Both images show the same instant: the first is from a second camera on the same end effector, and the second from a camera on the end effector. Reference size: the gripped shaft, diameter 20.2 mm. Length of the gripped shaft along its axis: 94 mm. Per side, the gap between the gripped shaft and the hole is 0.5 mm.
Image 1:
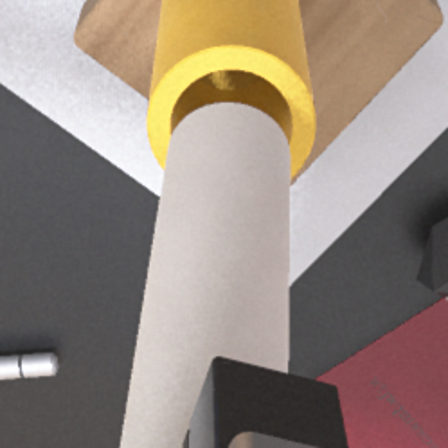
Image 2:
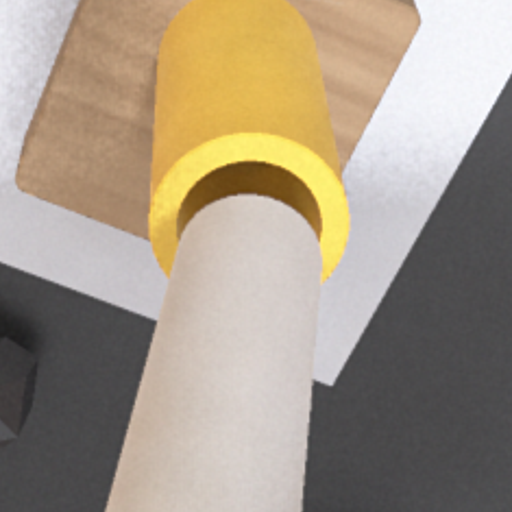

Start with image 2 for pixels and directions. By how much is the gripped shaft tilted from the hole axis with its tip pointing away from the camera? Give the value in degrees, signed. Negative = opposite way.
1
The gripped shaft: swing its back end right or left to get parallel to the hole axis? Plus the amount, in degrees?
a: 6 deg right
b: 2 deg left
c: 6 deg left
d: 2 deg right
a
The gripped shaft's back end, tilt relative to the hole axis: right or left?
left
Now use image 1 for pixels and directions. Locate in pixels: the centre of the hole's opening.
(231, 127)
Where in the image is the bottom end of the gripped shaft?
(228, 156)
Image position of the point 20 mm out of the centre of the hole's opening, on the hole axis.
(231, 179)
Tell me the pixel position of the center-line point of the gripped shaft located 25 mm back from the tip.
(221, 245)
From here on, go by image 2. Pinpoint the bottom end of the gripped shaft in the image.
(249, 261)
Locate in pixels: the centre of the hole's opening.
(249, 227)
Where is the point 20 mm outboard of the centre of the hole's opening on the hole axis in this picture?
(253, 294)
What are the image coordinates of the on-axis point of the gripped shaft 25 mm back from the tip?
(233, 351)
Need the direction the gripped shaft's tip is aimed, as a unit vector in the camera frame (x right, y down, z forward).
[0.12, -0.52, 0.85]
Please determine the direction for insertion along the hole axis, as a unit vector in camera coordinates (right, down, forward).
[0.01, -0.53, 0.85]
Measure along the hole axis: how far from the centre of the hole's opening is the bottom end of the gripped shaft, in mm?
11.3 mm
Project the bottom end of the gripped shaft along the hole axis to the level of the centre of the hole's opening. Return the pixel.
(246, 225)
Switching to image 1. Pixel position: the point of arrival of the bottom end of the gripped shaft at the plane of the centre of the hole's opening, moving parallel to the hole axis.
(228, 128)
